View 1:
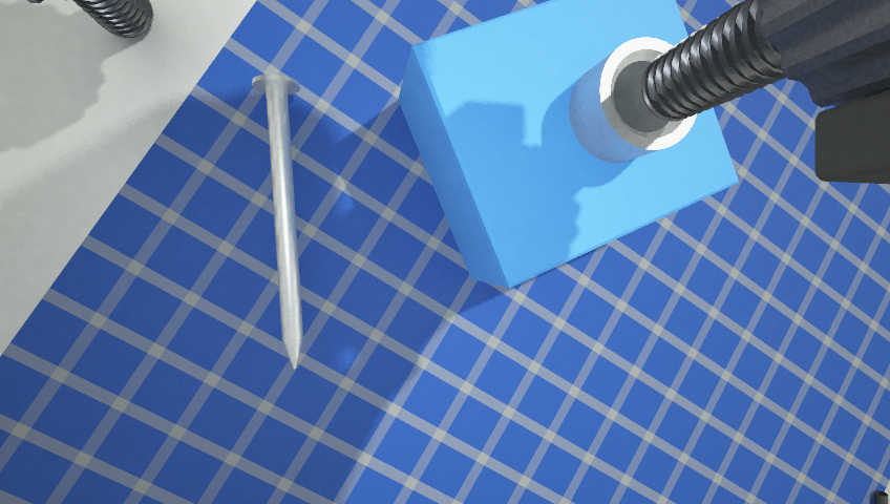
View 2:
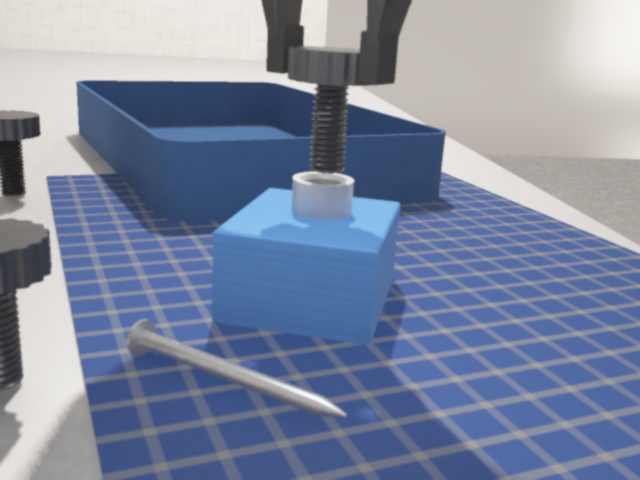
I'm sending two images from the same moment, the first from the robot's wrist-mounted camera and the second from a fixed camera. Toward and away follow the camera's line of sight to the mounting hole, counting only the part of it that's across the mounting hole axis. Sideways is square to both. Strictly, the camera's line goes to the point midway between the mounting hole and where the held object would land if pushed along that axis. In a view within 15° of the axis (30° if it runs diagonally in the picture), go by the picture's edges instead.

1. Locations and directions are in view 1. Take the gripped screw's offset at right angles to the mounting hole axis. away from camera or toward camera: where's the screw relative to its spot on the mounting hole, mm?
away from camera, 1.2 mm

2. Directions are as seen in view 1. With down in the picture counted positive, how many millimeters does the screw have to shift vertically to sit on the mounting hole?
-0.8 mm

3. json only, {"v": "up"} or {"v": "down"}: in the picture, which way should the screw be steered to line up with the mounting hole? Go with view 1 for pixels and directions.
{"v": "up"}

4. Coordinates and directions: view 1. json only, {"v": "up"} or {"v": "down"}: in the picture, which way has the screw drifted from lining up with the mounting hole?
{"v": "down"}
